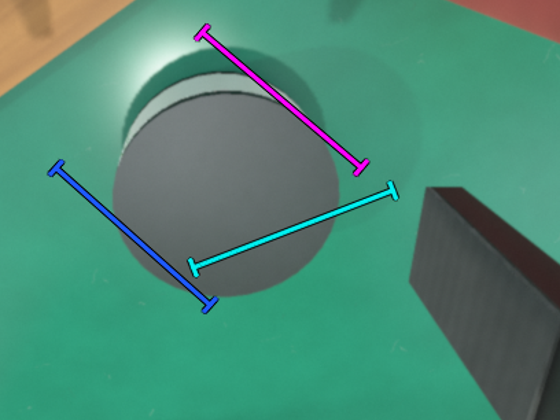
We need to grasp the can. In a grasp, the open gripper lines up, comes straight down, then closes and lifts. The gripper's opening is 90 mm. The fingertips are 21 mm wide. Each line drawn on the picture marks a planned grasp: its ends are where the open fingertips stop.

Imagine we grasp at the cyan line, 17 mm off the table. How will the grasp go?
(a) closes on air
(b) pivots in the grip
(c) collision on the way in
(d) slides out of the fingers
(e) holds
c
